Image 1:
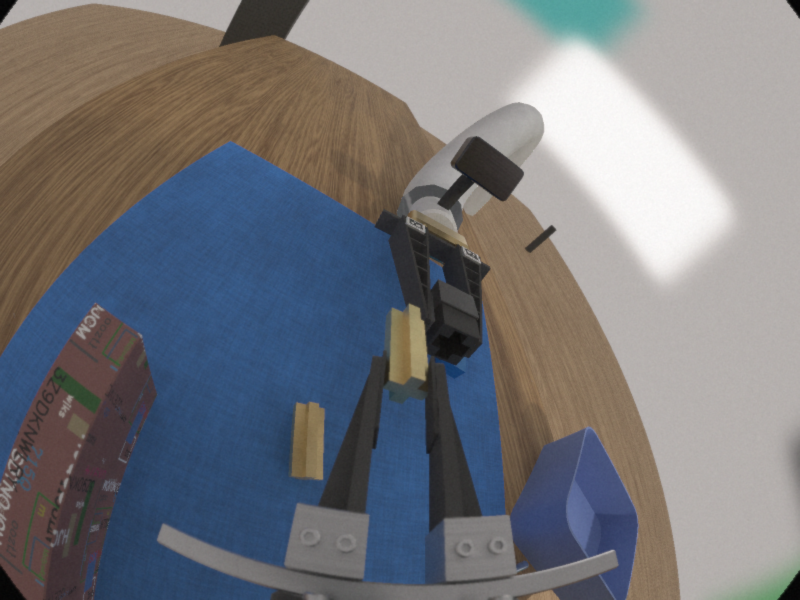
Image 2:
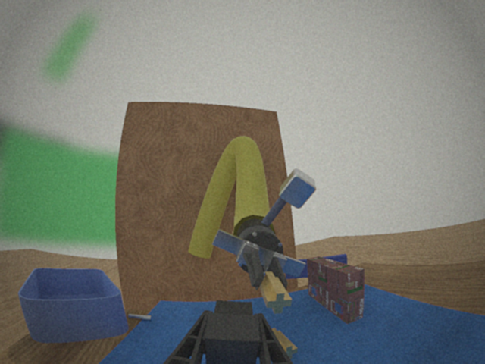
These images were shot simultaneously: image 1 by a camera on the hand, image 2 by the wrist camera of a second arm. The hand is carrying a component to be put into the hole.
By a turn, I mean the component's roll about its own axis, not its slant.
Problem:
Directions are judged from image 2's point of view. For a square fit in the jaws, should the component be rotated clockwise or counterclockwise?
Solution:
Clockwise

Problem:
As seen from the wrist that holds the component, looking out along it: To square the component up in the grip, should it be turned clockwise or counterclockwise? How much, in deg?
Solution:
Counterclockwise, 22°
